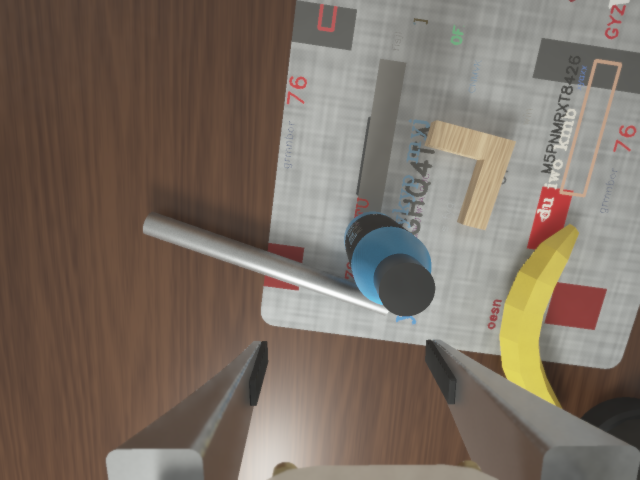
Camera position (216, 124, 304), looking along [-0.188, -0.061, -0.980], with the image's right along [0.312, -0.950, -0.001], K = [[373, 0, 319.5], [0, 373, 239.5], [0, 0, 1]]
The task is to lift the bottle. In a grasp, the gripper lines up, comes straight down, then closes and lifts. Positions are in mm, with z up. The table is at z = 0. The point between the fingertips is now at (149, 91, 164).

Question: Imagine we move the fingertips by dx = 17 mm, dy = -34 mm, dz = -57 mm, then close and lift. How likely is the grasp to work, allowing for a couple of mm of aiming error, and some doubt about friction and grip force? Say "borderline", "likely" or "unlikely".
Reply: borderline

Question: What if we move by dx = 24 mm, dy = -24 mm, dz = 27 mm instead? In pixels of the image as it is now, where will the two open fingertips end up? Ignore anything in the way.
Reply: (347, 346) and (541, 345)

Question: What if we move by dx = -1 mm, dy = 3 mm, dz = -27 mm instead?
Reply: (269, 324) and (403, 323)
